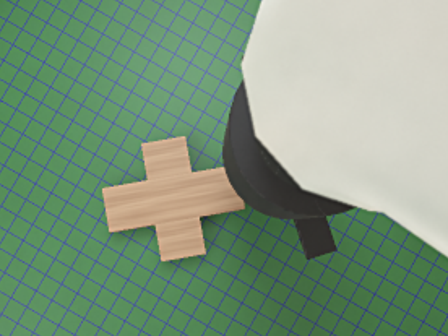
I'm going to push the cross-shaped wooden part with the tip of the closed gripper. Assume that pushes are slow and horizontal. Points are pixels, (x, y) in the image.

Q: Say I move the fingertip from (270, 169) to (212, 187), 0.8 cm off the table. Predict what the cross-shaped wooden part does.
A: It slides along with almost no turn.
